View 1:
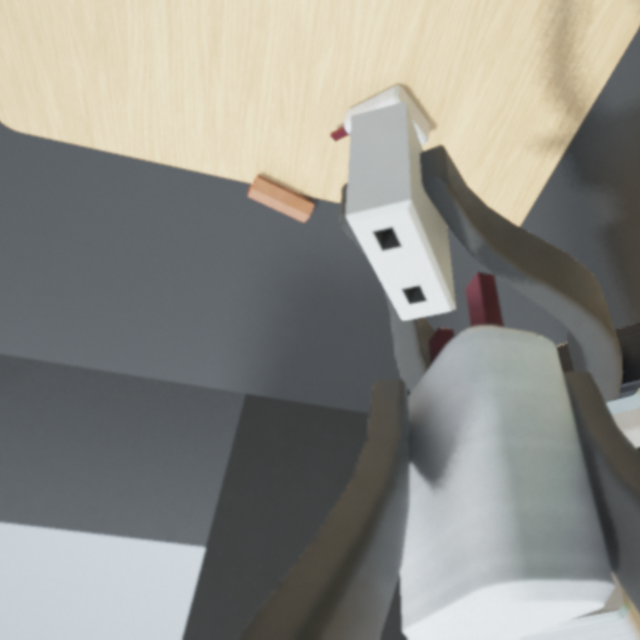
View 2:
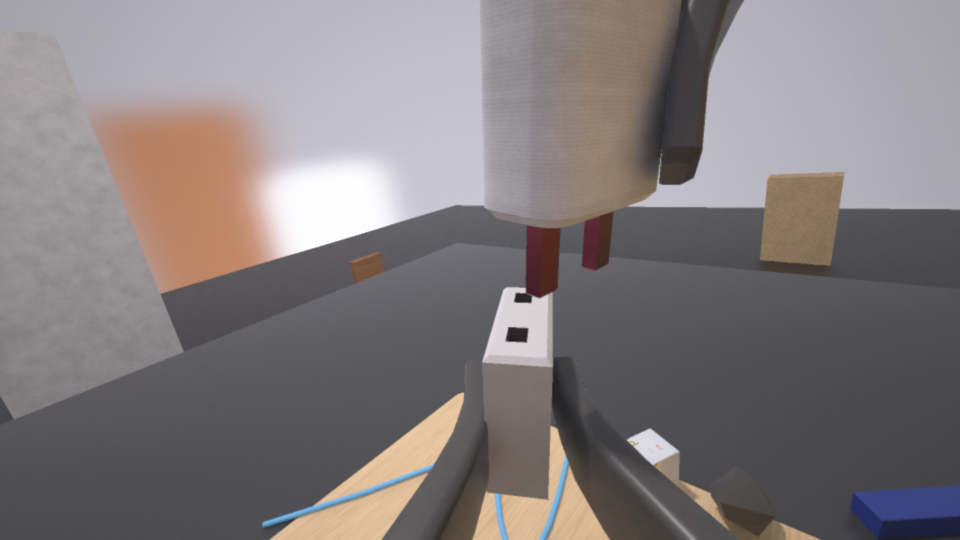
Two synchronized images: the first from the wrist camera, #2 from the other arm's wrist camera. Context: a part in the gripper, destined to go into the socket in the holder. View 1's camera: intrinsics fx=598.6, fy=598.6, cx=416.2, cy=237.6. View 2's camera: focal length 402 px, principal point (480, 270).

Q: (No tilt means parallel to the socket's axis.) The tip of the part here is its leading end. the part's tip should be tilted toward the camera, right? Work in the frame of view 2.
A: yes

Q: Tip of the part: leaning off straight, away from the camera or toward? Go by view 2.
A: Away

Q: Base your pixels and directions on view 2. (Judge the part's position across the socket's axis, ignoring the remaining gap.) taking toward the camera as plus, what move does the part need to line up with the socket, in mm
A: -4.2 mm

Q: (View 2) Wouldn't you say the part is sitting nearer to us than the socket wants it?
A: Yes

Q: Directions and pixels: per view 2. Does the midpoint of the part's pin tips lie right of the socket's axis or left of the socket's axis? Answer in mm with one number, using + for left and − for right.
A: -12.0

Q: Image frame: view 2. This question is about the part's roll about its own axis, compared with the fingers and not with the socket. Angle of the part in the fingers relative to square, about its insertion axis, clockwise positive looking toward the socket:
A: +23°

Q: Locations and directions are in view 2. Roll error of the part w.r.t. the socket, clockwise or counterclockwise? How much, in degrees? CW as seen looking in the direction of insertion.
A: 37° clockwise
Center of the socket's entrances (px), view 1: (401, 268)
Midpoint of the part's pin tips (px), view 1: (459, 308)
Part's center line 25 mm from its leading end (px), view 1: (472, 411)
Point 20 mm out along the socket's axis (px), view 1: (404, 339)
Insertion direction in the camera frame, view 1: [-0.04, -0.73, 0.68]
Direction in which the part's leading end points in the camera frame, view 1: [-0.06, -0.75, 0.66]
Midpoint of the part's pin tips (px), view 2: (570, 278)
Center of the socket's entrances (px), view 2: (520, 314)
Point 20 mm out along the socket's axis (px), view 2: (520, 240)
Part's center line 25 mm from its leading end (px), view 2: (576, 172)
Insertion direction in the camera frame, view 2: [0.03, 0.94, 0.33]
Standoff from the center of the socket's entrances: 11.9 mm
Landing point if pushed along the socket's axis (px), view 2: (568, 323)
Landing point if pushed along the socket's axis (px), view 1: (454, 268)
